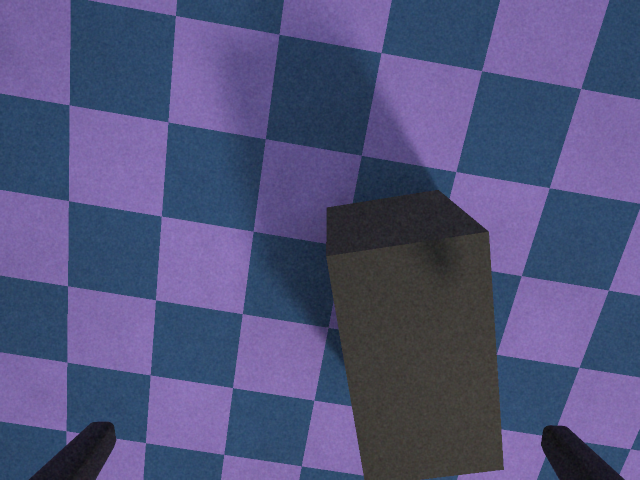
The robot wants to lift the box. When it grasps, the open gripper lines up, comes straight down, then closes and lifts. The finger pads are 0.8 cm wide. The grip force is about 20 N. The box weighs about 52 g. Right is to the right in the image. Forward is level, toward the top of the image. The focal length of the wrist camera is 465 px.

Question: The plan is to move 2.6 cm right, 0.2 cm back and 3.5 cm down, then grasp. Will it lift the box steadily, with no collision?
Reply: Yes.

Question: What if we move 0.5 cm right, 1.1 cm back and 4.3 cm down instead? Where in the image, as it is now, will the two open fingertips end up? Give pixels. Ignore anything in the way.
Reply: (191, 372) and (495, 373)

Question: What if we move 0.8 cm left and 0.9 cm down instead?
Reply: (98, 407) and (492, 410)

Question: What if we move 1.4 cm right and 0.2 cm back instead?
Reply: (173, 440) and (599, 444)

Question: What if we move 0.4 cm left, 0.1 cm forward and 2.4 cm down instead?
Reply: (138, 372) and (492, 374)

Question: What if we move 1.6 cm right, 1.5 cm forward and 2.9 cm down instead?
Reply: (209, 320) and (562, 322)
